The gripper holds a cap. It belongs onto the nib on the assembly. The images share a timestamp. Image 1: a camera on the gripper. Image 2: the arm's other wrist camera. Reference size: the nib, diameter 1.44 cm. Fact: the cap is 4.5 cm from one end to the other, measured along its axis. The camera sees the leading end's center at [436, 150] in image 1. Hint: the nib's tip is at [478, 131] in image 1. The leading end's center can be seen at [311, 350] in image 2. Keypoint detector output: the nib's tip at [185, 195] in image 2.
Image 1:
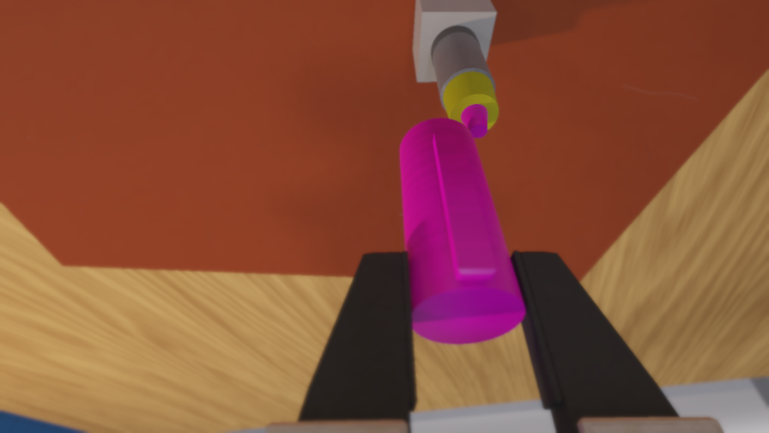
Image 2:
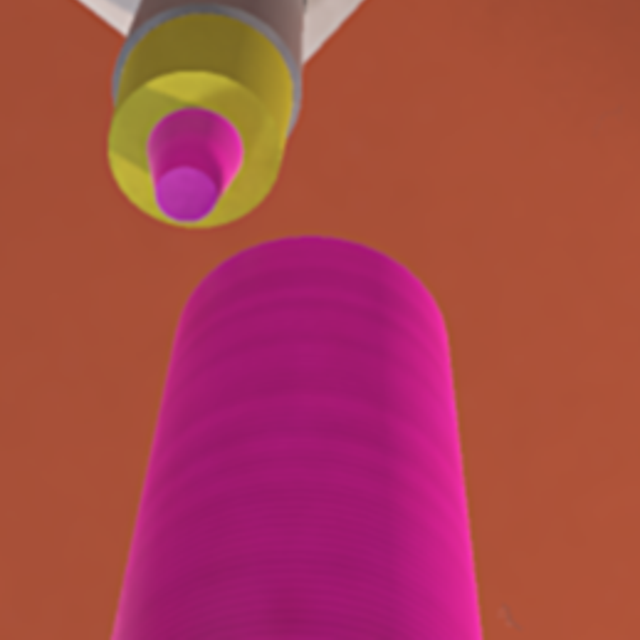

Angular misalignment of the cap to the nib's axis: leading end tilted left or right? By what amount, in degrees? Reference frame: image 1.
left, 1°
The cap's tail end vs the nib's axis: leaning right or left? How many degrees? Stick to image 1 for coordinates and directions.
right, 1°
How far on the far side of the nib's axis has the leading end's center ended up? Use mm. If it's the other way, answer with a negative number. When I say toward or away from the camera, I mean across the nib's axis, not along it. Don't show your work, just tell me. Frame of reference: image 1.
-3.7
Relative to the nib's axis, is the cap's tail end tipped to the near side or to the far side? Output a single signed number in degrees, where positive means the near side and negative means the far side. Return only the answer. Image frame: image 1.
2
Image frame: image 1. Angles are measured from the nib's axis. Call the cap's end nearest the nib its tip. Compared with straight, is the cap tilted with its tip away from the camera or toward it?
It's tilted with its tip away from the camera.
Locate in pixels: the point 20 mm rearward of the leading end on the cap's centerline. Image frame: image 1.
[447, 207]
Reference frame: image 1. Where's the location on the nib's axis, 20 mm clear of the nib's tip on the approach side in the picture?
[495, 184]
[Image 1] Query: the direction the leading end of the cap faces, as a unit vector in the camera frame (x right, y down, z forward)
[-0.01, -0.72, 0.70]
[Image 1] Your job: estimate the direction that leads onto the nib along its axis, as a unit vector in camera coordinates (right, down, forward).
[-0.01, -0.75, 0.67]
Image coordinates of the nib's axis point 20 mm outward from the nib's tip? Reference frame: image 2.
[150, 367]
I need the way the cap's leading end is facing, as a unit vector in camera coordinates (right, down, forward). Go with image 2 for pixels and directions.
[0.00, -0.39, 0.92]
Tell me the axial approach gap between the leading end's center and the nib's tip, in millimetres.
7.6 mm
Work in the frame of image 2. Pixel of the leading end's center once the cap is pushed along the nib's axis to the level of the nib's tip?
[312, 288]
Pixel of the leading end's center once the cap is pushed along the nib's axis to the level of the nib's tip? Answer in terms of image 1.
[433, 131]
